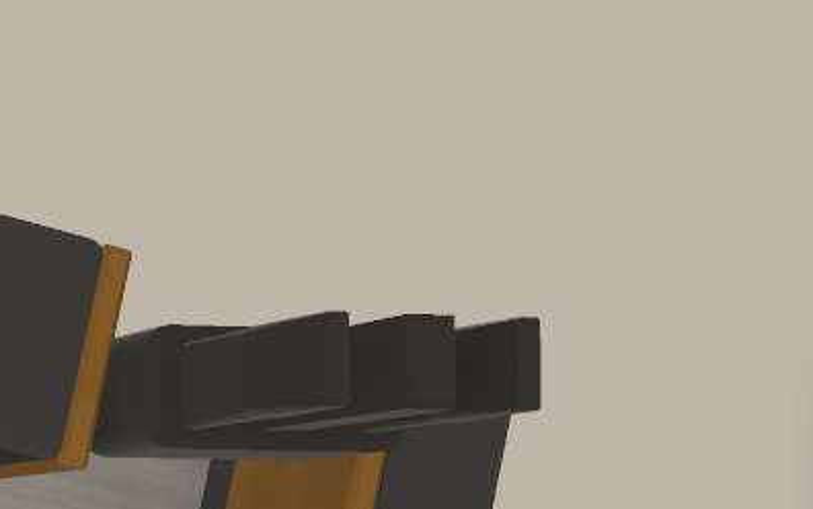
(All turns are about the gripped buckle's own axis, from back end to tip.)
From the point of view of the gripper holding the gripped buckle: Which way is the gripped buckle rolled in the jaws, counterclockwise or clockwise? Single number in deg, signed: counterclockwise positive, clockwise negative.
-13
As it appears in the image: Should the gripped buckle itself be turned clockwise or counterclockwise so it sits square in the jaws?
clockwise
